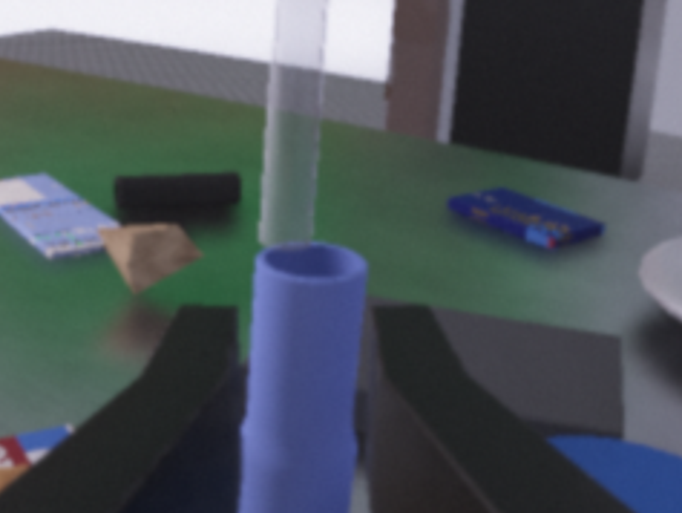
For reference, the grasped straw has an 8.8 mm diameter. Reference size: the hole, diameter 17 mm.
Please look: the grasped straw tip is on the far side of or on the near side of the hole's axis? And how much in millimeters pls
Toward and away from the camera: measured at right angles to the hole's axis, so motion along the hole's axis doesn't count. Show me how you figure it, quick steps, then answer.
Tip at (285, 241), hole at (312, 260)
Gap along the axis ≈ 4.1 mm
Pushed straight in, it lands at (283, 263)
Its miss has a component of 4.9 px to the near side
Scale that way ≈ 2.02 px/mm
Offset = 4.9 / 2.02 = 2.4 mm
Answer: 2.4 mm to the near side
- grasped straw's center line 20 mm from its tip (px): (293, 129)
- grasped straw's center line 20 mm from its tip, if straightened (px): (293, 129)
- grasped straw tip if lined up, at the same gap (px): (313, 238)
